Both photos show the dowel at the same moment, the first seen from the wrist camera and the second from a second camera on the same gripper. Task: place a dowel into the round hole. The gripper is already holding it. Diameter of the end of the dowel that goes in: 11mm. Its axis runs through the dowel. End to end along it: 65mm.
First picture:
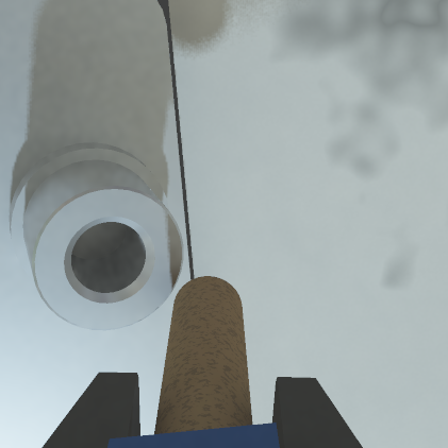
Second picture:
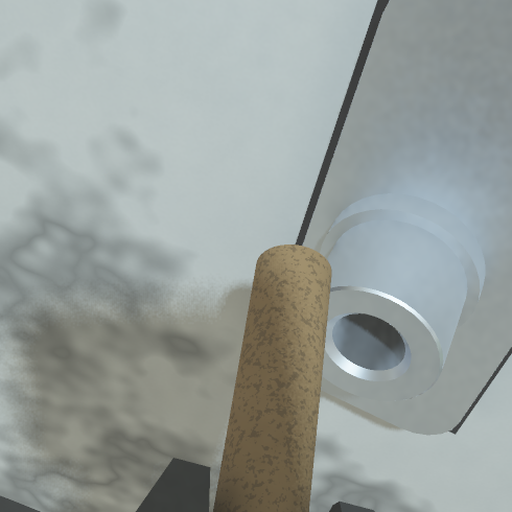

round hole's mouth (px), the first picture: (110, 260)
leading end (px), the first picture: (207, 309)
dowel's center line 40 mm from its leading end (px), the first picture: (203, 433)
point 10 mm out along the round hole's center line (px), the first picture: (122, 284)
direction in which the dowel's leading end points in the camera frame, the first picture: [0.01, -0.17, 0.99]
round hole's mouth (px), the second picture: (365, 348)
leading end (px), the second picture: (293, 270)
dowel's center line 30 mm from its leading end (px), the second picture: (268, 457)
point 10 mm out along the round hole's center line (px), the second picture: (345, 394)
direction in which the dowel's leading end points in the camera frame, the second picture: [0.13, -0.76, 0.64]
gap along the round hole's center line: 1.8 mm
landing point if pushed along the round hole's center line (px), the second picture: (298, 262)
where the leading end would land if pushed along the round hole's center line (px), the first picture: (204, 304)
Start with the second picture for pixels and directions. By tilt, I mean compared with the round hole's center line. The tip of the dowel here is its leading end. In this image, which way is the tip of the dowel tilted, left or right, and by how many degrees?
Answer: Left, 17 degrees
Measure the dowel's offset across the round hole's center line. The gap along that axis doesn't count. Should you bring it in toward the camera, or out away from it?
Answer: Out away from it
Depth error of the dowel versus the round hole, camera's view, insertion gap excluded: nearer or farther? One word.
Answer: nearer
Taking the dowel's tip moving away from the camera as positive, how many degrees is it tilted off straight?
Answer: -5°
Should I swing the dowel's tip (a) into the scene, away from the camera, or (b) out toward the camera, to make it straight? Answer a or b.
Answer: a
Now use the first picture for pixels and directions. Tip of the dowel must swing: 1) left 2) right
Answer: 1
